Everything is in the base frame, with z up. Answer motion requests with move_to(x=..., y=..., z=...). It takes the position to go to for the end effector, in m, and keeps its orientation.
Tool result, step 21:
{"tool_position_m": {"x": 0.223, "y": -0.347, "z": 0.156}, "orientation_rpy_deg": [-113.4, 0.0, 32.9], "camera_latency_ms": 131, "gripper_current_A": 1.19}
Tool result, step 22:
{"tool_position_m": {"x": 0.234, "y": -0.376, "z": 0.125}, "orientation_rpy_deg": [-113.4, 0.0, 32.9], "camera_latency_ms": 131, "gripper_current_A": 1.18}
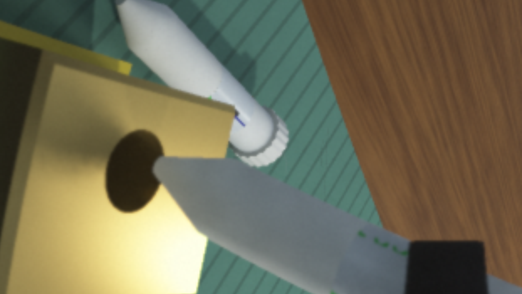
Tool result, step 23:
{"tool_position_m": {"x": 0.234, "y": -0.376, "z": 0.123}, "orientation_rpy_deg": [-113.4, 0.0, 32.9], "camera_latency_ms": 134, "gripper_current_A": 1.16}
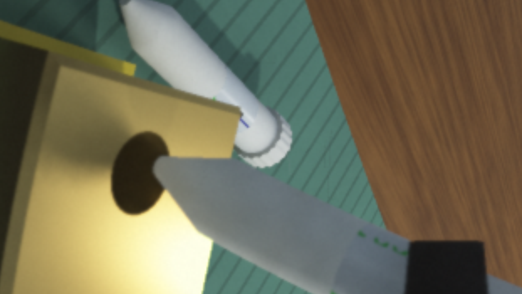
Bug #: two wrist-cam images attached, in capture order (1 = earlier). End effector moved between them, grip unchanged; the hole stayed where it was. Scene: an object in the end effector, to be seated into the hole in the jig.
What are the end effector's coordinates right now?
{"x": 0.234, "y": -0.376, "z": 0.123}
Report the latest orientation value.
[-113.4, 0.0, 32.9]
